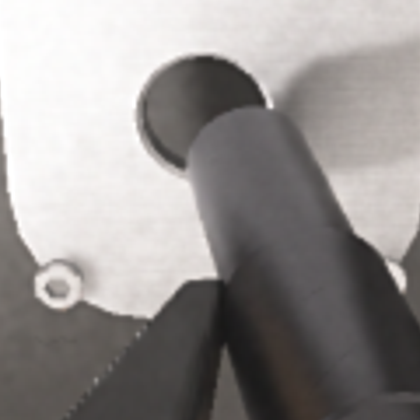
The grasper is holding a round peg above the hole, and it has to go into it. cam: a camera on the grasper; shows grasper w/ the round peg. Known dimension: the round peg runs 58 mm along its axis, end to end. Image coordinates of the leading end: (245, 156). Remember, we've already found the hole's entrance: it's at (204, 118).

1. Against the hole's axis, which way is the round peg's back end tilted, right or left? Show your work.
Leading end at (245, 156)
30 mm back along its center line: (303, 295)
If it were straight, that would be at (225, 270)
The difference has a component of 82.3 px right
At about 10.24 px/mm, that's 82.3 / 10.24 = 8.0 mm
Its back end leans asin(8.0 / 30) = 15° that way, so its leading end points left
Answer: Right

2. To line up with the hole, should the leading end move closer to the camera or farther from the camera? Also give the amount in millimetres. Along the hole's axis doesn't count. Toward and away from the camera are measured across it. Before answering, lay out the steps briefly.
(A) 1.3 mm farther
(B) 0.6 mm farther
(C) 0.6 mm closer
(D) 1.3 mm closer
Leading end at (245, 156), hole at (204, 118)
Gap along the axis ≈ 5.9 mm
Pushed straight in, it lands at (248, 138)
Its miss has a component of 10.2 px farther from the camera
Scale that way ≈ 7.59 px/mm
Offset = 10.2 / 7.59 = 1.3 mm
Answer: D

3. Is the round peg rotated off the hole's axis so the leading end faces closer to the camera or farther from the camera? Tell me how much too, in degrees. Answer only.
3° closer

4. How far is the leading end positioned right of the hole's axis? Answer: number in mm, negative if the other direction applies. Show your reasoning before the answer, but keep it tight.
Leading end at (245, 156), hole at (204, 118)
Gap along the axis ≈ 5.9 mm
Pushed straight in, it lands at (248, 138)
Its miss has a component of 47.4 px right
Scale that way ≈ 8.11 px/mm
Offset = 47.4 / 8.11 = 5.8 mm
Answer: 5.8

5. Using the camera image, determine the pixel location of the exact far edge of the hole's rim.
(191, 175)

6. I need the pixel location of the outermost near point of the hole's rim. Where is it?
(218, 59)

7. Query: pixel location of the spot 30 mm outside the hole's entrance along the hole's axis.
(176, 219)

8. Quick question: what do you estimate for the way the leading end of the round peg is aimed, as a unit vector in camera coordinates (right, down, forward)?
[-0.25, -0.38, 0.89]

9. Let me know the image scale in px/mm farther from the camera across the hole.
7.6

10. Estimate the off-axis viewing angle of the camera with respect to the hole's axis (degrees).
21
